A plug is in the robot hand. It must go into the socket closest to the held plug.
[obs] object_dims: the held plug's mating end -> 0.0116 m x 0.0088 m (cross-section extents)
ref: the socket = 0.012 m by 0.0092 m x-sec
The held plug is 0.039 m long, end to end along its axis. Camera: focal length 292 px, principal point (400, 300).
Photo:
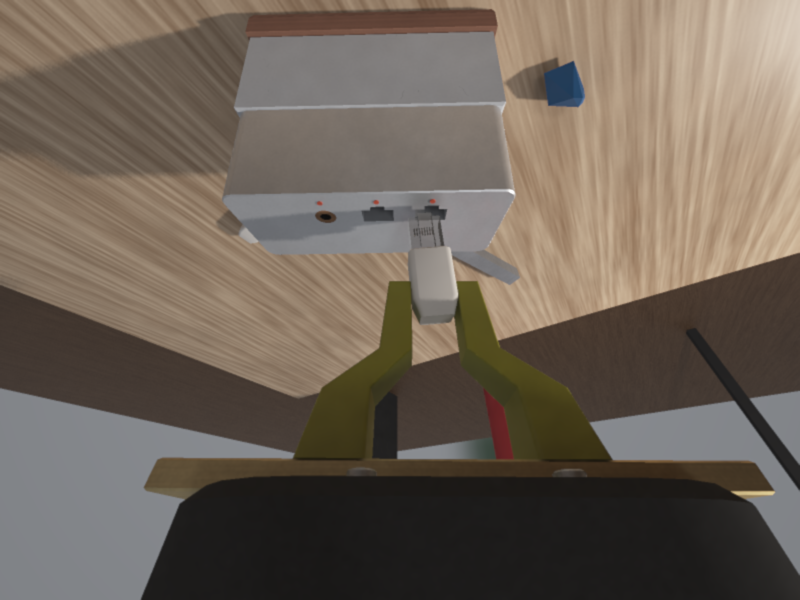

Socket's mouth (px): (430, 214)
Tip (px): (423, 221)
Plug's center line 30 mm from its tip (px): (433, 294)
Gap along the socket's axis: 3.9 mm
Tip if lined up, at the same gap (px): (431, 223)
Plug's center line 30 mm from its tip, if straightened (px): (426, 296)
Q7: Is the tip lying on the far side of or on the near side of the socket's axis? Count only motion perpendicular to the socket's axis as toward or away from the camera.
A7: Near side
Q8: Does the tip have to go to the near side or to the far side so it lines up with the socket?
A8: Far side
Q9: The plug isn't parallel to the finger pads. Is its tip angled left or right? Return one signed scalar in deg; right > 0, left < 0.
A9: -4.9
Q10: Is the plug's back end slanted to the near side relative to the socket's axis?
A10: Yes
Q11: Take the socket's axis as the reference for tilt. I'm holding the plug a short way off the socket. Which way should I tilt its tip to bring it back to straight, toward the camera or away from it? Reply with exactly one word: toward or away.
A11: toward
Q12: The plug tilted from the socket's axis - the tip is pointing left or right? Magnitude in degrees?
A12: Left, 4.2°
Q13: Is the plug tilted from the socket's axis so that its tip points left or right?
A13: Left
